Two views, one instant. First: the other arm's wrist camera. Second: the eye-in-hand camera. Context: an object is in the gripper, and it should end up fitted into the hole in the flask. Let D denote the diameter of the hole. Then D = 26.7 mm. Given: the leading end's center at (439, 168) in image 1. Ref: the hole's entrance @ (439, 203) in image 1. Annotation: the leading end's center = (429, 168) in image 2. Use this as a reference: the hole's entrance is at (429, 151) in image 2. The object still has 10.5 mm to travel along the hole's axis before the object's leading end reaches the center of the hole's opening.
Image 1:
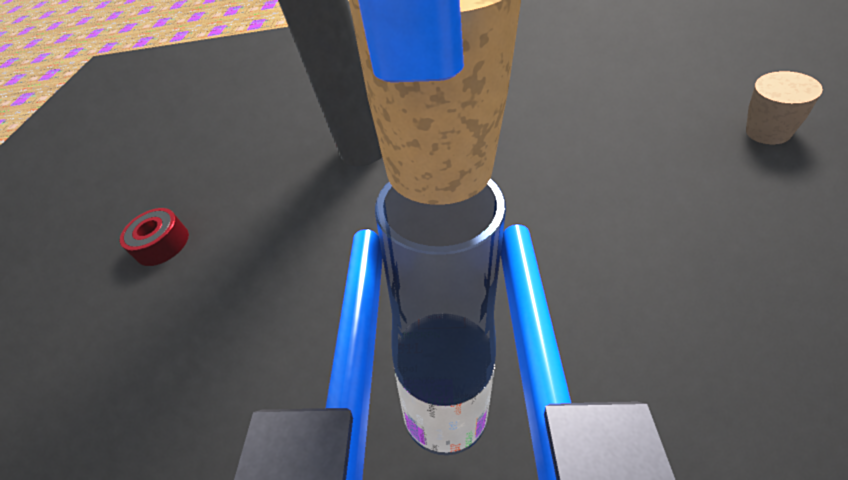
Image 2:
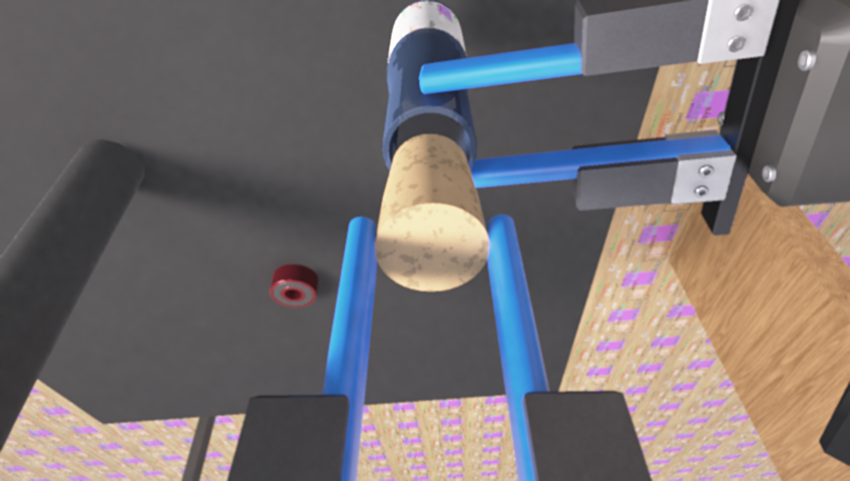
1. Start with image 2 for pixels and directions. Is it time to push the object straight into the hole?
Yes. It's lined up and straight, so guide it straight in.
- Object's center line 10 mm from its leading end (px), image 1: (438, 129)
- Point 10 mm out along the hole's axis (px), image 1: (439, 170)
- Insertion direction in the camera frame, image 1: [0.04, 0.67, 0.74]
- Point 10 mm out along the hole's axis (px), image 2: (430, 167)
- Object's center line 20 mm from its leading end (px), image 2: (430, 206)
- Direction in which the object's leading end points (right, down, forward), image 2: [-0.01, -0.63, 0.77]
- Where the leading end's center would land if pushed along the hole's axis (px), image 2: (429, 151)
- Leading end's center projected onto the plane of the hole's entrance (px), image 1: (440, 203)
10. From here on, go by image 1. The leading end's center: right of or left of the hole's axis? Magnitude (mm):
0.1 mm right
